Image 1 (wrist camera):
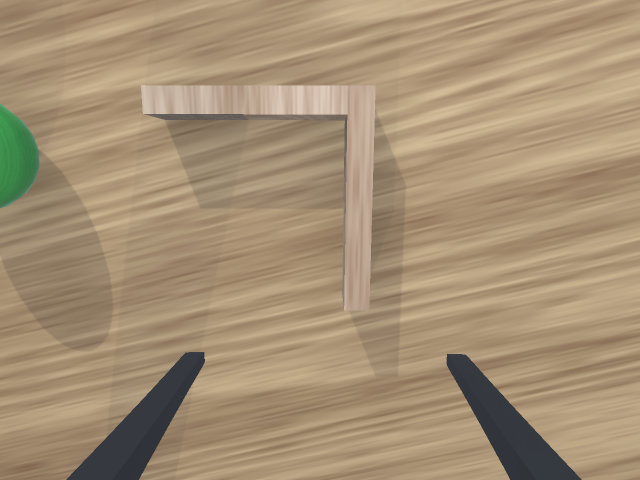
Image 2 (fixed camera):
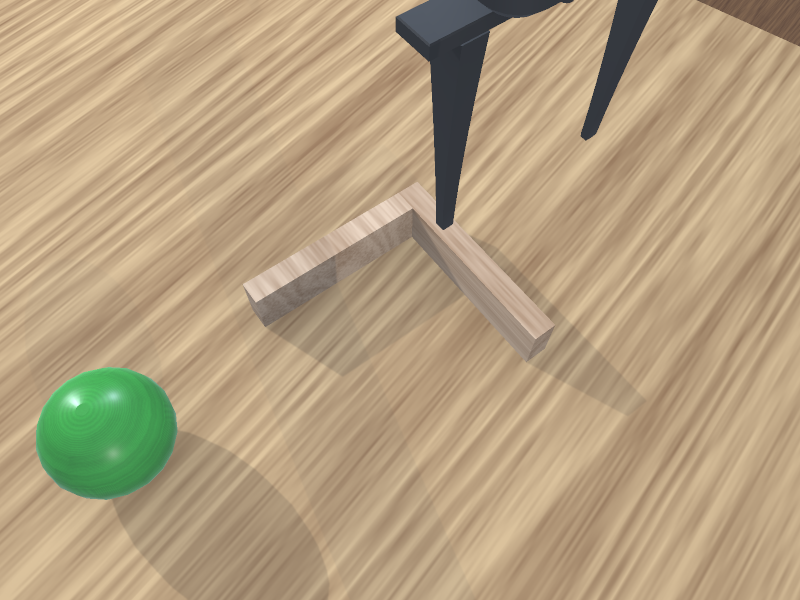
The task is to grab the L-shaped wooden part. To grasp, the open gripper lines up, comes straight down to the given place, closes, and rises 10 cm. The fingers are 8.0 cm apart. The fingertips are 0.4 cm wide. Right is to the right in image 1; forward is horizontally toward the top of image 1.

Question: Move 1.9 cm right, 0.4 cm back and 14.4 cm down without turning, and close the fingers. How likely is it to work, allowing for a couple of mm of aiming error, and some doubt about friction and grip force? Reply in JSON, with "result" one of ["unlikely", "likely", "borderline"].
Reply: {"result": "likely"}

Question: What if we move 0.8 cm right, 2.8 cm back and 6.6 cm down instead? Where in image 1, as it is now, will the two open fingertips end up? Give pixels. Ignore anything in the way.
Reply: [261, 347] and [421, 348]

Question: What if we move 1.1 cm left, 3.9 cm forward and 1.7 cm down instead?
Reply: [182, 231] and [408, 232]

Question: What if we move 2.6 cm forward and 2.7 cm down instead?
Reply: [221, 262] and [430, 263]

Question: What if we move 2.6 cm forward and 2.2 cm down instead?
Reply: [218, 264] and [433, 265]

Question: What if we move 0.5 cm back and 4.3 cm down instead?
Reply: [233, 322] and [417, 323]

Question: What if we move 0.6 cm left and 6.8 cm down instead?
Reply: [231, 293] and [393, 294]

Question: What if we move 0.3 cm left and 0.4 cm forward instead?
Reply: [193, 346] and [437, 347]

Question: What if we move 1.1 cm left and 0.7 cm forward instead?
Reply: [172, 336] and [415, 338]
